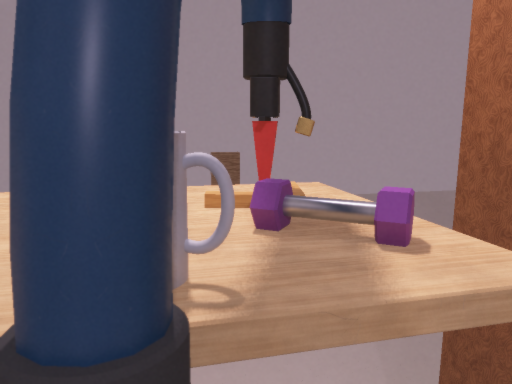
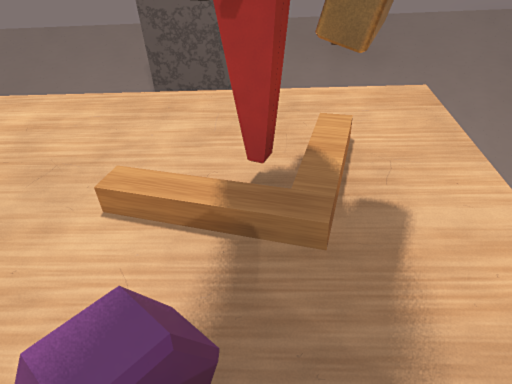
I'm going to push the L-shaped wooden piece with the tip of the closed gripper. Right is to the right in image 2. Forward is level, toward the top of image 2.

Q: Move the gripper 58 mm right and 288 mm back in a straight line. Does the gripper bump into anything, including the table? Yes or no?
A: Yes
